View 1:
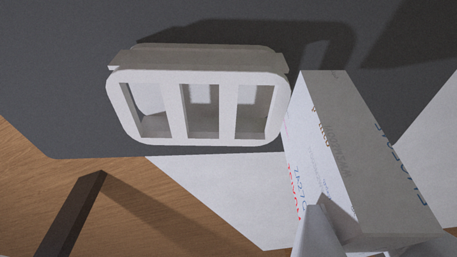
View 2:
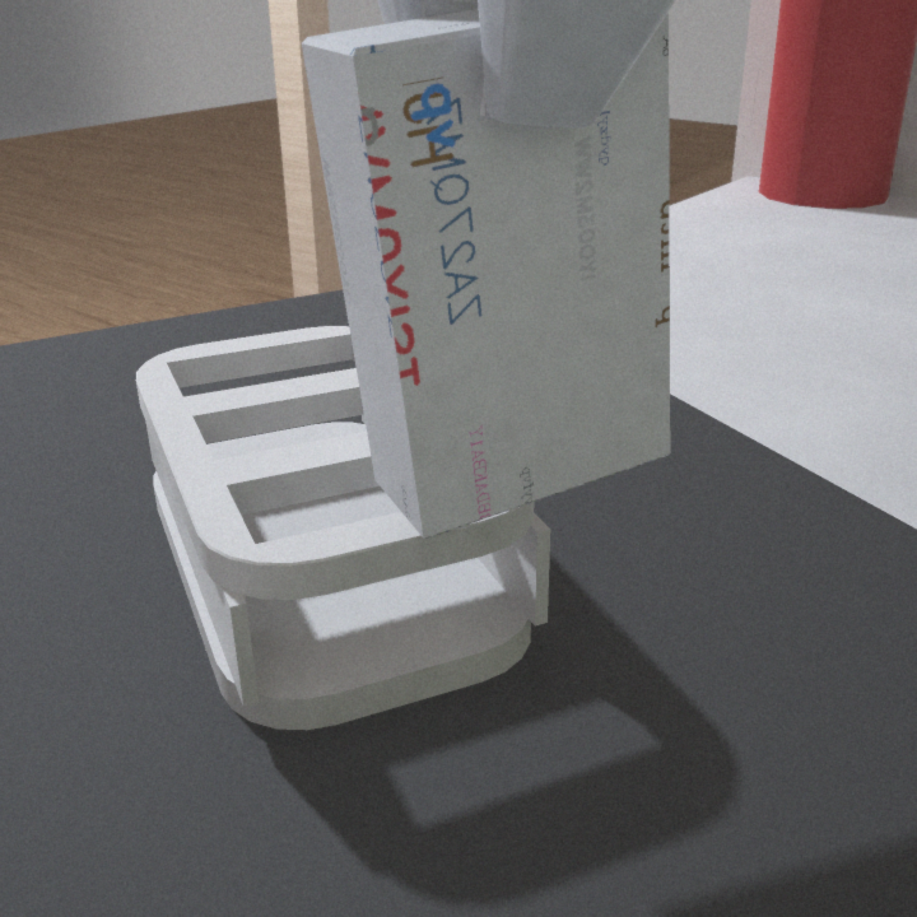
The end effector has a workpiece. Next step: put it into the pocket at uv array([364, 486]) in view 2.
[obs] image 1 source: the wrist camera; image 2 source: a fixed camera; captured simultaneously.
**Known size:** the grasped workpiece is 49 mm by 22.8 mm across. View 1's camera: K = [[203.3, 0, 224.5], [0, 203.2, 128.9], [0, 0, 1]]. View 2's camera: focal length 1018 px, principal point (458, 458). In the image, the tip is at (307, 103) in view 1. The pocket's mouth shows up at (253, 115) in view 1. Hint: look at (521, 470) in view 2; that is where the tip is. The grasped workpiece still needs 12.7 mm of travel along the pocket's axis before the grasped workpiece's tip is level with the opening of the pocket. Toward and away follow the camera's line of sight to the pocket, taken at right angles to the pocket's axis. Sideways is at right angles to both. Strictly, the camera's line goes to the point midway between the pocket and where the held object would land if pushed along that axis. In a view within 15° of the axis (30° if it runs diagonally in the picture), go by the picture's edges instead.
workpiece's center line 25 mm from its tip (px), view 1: (319, 137)
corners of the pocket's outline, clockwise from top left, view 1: (238, 84), (278, 85), (265, 139), (234, 139)
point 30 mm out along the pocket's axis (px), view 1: (258, 147)
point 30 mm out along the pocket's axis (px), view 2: (356, 349)
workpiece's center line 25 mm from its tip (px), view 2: (511, 345)
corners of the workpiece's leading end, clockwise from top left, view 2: (381, 484), (601, 414), (663, 457), (426, 538)
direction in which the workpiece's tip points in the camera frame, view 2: [0.10, 0.87, 0.49]
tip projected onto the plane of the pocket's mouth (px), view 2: (520, 530)
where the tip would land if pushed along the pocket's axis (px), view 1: (301, 91)
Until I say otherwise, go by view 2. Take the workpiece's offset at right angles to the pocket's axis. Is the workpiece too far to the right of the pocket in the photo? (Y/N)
Y
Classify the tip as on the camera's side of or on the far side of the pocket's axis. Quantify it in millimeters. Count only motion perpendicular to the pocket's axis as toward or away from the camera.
18.6 mm to the camera's side
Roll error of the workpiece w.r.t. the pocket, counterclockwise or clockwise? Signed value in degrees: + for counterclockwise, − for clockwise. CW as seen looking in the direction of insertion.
1
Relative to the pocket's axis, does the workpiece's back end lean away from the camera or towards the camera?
towards
